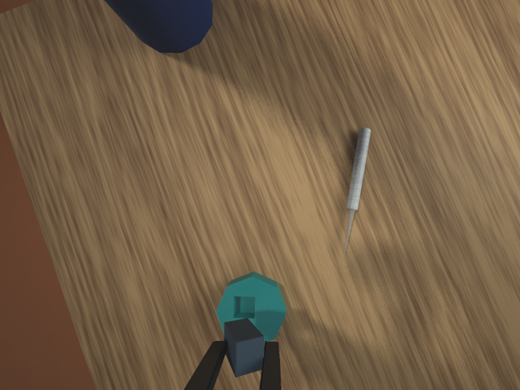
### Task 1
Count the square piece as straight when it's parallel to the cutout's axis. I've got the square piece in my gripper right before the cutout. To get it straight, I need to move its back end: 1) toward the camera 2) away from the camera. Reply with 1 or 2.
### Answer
2

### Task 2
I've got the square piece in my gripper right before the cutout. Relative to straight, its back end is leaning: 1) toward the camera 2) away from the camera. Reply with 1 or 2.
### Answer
1

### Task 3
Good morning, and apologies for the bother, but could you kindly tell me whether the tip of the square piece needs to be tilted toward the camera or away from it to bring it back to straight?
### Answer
Toward

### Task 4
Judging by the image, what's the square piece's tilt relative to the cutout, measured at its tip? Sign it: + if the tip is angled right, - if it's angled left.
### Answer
-20°

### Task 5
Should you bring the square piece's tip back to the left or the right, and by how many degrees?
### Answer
The right, 20°

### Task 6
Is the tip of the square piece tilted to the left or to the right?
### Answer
The tip is tilted to the left.
